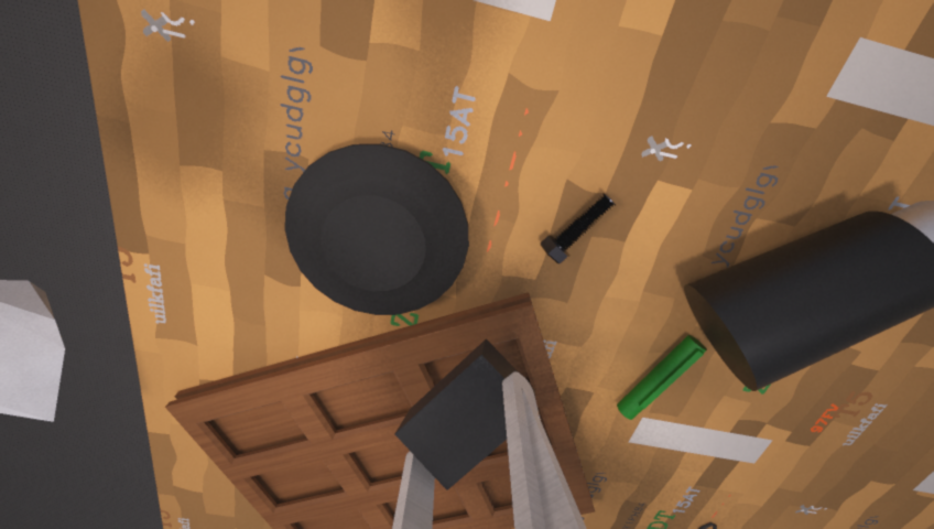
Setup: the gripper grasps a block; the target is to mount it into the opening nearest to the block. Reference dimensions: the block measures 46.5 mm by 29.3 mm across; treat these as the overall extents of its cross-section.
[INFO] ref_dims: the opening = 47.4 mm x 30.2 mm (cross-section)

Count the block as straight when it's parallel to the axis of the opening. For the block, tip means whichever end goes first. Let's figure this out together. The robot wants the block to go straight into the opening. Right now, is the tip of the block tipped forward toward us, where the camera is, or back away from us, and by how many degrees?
Back away from us, 21.9 degrees.
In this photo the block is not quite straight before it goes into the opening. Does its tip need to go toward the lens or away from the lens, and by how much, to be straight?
Toward the lens, 21.9°
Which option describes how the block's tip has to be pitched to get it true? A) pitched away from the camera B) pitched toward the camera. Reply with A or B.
B
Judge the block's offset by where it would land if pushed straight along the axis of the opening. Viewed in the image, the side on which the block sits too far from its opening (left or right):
Left
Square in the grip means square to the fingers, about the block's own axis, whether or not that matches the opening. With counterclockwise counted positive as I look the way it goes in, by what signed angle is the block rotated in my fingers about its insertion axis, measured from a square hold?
1.8°
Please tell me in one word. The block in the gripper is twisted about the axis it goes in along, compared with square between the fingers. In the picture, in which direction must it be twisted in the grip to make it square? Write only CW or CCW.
CW
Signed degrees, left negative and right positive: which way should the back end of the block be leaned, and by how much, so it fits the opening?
+6.6°
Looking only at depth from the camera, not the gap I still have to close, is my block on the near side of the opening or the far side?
It's on the near side.
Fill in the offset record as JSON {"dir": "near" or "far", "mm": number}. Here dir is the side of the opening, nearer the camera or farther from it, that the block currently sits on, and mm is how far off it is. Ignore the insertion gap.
{"dir": "near", "mm": 11.6}
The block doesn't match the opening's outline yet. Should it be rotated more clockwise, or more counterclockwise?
It should be rotated more clockwise.
